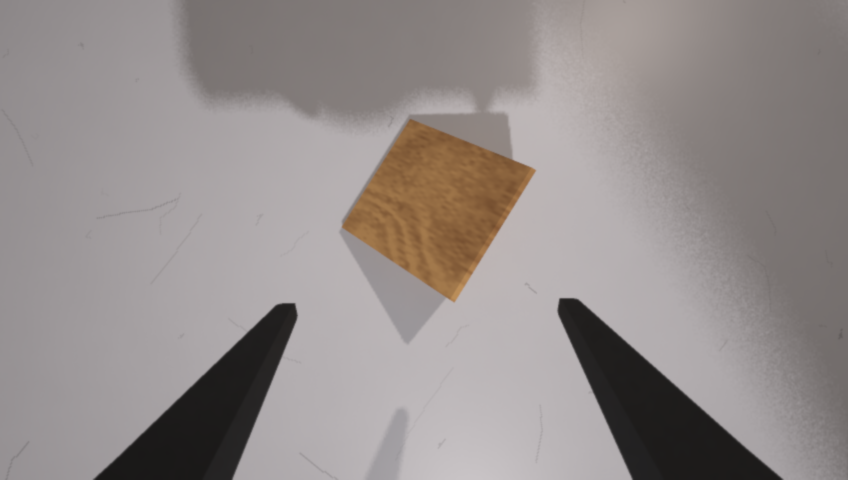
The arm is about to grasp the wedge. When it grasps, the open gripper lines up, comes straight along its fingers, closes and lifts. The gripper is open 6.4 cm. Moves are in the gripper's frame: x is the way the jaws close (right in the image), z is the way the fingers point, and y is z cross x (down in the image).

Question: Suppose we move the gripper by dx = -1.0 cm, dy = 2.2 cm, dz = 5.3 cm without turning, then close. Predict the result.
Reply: It slips out as the fingers close.

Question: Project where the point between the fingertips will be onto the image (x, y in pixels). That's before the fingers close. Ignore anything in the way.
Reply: (400, 269)

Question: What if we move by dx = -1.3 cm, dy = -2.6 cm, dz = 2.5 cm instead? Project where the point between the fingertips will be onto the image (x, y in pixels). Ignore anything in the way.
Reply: (374, 174)
